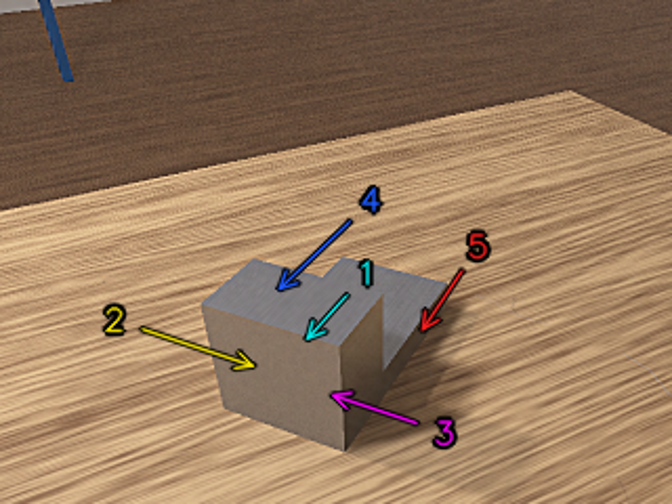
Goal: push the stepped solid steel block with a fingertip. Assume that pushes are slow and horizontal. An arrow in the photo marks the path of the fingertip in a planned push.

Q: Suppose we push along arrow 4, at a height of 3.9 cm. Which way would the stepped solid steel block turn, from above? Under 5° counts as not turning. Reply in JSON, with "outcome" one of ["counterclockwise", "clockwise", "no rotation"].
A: {"outcome": "counterclockwise"}
